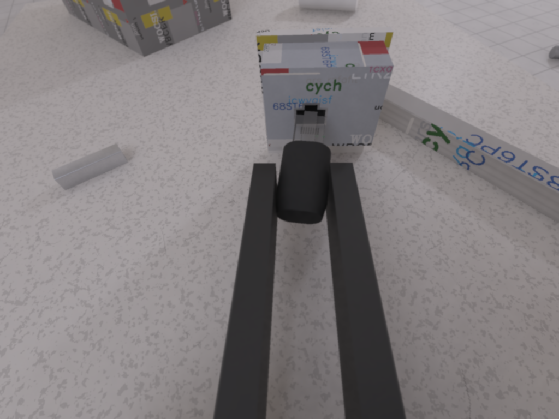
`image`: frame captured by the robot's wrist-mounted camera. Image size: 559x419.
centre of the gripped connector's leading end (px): [310, 120]
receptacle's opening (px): [310, 117]
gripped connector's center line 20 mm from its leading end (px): [305, 161]
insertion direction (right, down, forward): [0.03, -0.81, 0.59]
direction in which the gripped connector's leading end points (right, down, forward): [0.13, -0.90, 0.41]
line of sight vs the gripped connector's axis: 47.7°
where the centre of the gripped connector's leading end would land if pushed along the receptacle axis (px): [310, 117]
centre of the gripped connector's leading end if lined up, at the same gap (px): [310, 120]

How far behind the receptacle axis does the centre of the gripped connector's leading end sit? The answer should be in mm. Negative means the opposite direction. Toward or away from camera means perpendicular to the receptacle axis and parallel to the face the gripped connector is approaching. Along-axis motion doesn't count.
0

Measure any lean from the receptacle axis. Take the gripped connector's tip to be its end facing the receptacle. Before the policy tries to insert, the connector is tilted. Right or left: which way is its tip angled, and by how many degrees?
Right, 7.2 degrees

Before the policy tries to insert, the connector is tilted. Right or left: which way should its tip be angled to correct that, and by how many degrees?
Left, 7.2 degrees

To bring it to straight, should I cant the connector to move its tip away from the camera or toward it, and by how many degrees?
Tip away from the camera, 10.8°
